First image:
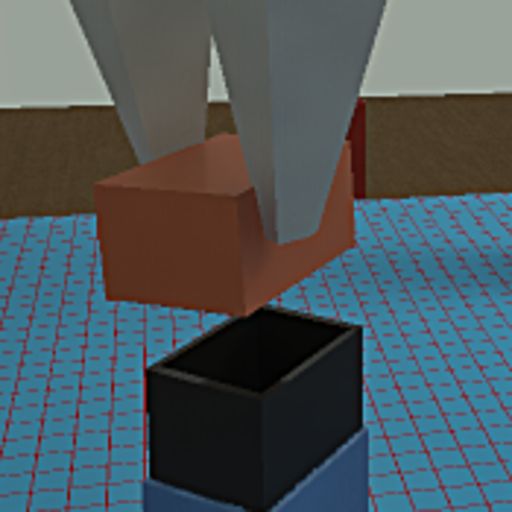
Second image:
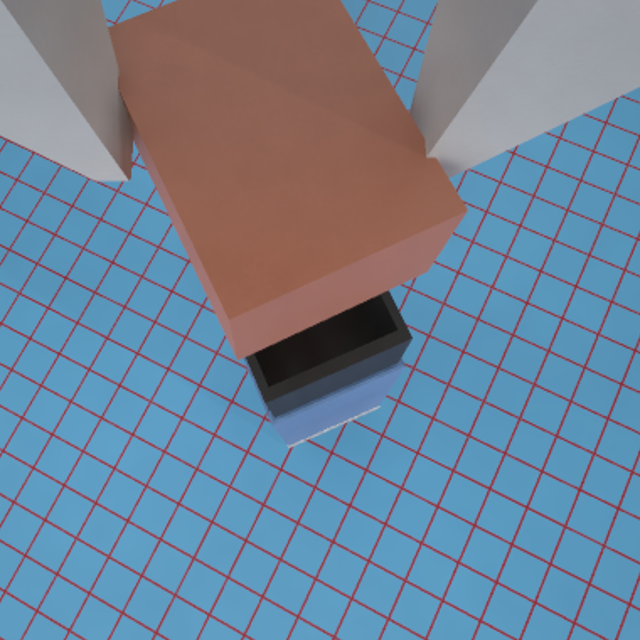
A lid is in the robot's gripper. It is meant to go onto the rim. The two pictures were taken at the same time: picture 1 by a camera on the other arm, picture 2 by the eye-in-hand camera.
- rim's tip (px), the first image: (259,346)
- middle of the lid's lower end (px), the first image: (237,271)
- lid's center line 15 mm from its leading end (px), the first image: (231,199)
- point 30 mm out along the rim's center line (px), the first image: (257,211)
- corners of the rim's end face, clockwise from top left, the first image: (145,368), (257,301), (363,326), (261,400)
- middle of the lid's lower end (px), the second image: (271,197)
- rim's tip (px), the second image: (293,272)
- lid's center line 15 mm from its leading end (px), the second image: (272,149)
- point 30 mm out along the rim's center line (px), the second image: (284,207)
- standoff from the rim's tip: 19.2 mm
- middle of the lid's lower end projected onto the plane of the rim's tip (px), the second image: (279,239)
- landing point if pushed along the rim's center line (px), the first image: (239,359)
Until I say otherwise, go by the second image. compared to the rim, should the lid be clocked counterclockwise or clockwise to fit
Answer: clockwise
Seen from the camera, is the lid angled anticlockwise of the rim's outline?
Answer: Yes
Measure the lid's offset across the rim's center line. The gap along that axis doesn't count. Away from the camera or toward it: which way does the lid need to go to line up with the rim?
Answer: toward
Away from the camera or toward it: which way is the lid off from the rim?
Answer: away
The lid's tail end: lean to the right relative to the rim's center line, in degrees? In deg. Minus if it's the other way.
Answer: 4.5
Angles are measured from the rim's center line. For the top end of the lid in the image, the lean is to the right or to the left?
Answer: right
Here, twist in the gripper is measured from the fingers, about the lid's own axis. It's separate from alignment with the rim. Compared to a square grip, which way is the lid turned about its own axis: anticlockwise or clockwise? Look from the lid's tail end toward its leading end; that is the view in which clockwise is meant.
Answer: anticlockwise
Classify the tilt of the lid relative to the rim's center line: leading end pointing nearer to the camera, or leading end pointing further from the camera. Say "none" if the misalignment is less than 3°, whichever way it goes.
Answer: none
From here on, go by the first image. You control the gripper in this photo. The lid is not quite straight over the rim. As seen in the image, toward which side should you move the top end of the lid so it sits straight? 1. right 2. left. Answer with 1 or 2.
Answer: 1
